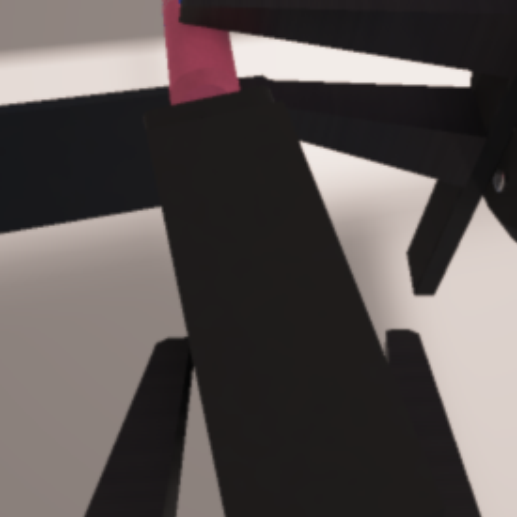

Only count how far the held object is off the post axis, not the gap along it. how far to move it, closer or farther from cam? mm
farther, 6 mm

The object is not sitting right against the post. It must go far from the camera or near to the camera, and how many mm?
Far from the camera, by 6 mm.

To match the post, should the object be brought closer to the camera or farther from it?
Farther

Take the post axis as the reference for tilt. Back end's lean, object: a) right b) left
a

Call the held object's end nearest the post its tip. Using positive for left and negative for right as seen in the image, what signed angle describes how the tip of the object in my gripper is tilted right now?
6°

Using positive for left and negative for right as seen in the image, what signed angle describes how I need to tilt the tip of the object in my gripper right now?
-6°

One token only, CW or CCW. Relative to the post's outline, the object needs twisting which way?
CW
